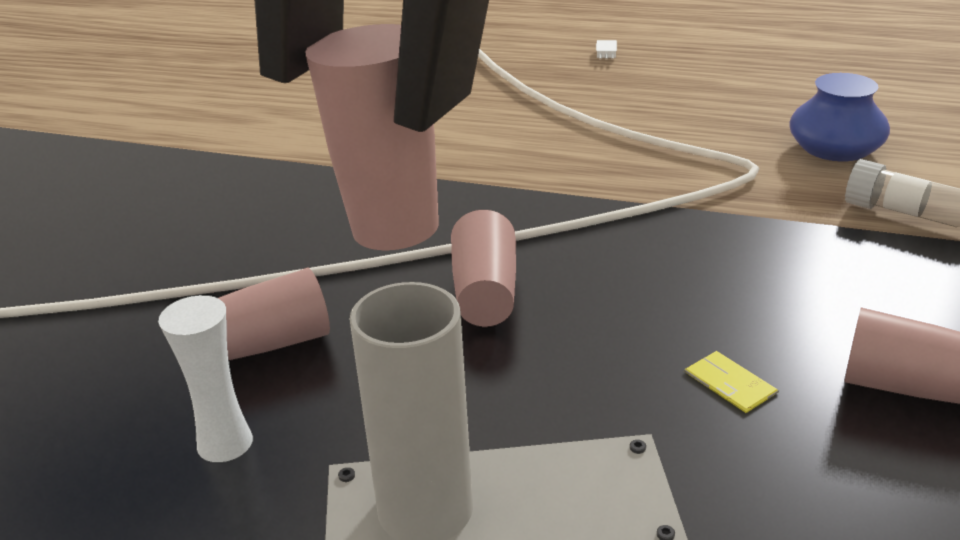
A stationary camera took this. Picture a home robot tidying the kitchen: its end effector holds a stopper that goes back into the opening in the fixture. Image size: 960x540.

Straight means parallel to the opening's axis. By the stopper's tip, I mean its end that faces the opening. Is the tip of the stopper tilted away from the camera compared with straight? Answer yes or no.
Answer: no
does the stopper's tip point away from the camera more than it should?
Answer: no
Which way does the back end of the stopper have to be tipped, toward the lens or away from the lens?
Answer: Toward the lens
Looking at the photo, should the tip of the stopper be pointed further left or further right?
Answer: It should be pointed further left.
